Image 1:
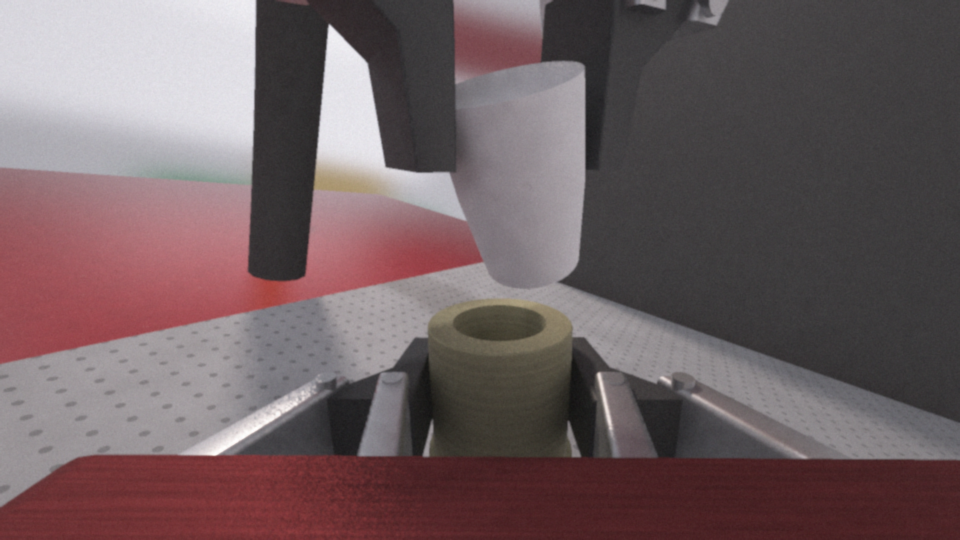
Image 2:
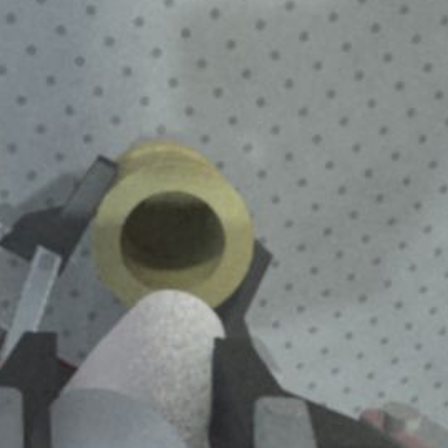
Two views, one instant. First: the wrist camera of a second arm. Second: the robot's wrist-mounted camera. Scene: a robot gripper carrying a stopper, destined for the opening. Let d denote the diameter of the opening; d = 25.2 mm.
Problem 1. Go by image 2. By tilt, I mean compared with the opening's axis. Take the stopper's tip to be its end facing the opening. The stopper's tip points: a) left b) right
b
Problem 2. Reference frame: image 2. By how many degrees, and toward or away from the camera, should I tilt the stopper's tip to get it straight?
8.7 degrees, away from the camera.
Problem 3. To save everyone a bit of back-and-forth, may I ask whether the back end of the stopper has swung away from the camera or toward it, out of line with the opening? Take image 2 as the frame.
Away
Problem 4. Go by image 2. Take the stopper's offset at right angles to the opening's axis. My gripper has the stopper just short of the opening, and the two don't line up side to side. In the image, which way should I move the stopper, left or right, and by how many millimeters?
Right, 4.0 mm
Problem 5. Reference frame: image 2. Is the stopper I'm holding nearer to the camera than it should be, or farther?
It's farther than it should be.
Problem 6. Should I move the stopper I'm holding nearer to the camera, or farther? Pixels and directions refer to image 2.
I should move it nearer.
